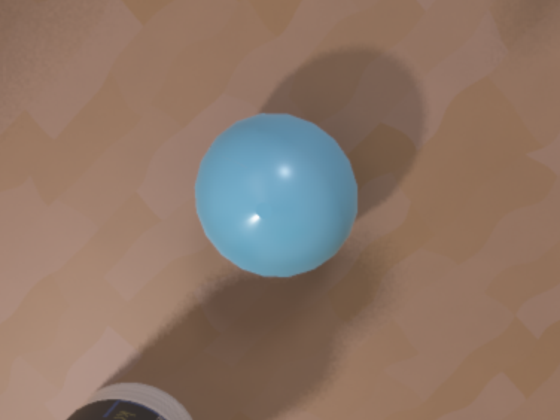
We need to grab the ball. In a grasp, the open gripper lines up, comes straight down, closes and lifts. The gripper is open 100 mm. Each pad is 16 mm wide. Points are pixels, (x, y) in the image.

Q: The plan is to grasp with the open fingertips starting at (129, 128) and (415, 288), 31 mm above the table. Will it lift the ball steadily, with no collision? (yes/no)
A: yes
